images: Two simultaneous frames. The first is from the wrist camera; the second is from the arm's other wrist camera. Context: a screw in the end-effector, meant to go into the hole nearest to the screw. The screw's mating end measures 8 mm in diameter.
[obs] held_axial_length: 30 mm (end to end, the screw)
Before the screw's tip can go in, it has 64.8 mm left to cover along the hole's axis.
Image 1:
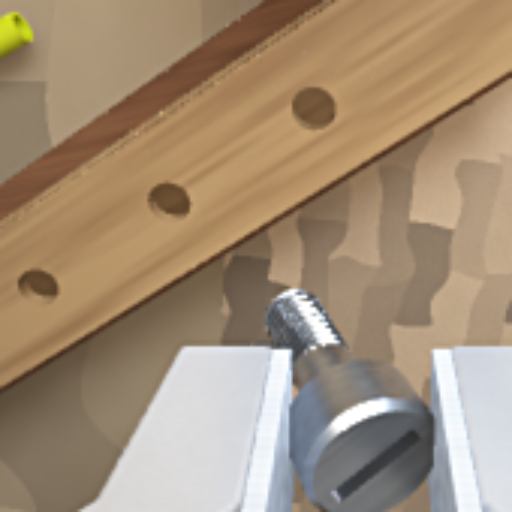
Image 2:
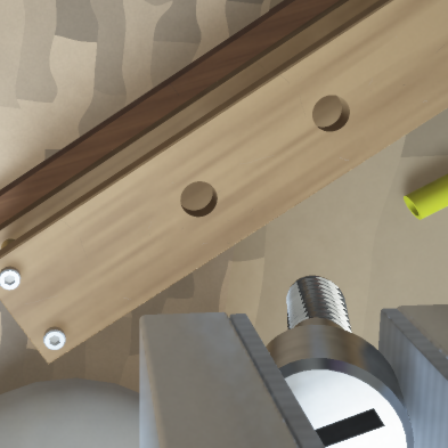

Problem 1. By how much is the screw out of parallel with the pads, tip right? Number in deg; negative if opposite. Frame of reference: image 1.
-21

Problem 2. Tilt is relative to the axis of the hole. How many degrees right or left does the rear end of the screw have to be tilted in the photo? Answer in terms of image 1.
21° left.

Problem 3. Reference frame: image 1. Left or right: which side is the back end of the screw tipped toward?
Right

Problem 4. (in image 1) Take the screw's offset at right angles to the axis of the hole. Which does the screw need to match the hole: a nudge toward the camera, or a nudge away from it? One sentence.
It needs a nudge toward the camera.

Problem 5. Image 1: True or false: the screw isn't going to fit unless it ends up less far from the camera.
True
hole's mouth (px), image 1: [313, 108]
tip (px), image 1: [292, 314]
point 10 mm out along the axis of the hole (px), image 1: [311, 122]
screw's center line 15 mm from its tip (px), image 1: [328, 380]
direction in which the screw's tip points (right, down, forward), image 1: [-0.36, -0.43, 0.83]
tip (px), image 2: [315, 300]
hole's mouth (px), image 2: [198, 199]
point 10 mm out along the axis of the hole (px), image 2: [210, 216]
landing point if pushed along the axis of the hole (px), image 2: [197, 155]
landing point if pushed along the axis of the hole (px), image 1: [317, 160]

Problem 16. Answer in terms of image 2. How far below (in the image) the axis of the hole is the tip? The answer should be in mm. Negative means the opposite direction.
-11

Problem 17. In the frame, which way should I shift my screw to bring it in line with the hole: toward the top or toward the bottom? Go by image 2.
bottom
